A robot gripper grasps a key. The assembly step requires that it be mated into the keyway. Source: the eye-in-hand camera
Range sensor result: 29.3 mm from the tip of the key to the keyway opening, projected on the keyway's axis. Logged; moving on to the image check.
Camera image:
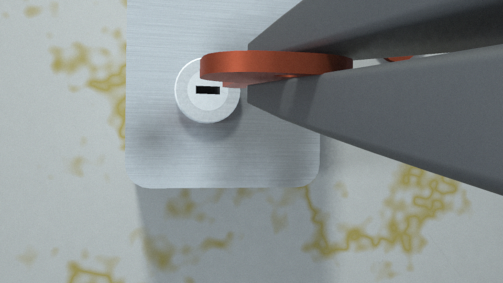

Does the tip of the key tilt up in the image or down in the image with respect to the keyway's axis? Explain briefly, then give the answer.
Tip at [234, 83]
50 mm back along its center line: [285, 66]
If it were straight, that would be at [285, 50]
The difference has a component of 16.0 px down in the image
At about 5.88 px/mm, that's 16.0 / 5.88 = 2.7 mm
Its tail end leans asin(2.7 / 50) = 3° that way, so its tip points up in the image
So: up

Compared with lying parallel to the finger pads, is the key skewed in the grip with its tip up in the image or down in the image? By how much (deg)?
up, 4 degrees

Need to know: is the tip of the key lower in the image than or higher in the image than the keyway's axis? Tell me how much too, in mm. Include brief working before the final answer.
Tip at [234, 83], keyway at [207, 90]
Gap along the axis ≈ 29.3 mm
Pushed straight in, it lands at [219, 93]
Its miss has a component of 3.6 px down in the image
Scale that way ≈ 2.97 px/mm
Offset = 3.6 / 2.97 = 1.2 mm
So: lower, 1.2 mm

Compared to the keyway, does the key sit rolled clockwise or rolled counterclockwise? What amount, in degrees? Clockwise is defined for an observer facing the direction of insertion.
0 degrees

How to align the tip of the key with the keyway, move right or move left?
left

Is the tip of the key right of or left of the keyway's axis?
right
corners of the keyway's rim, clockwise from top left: [195, 85], [220, 86], [220, 94], [195, 93]
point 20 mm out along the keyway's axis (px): [215, 83]
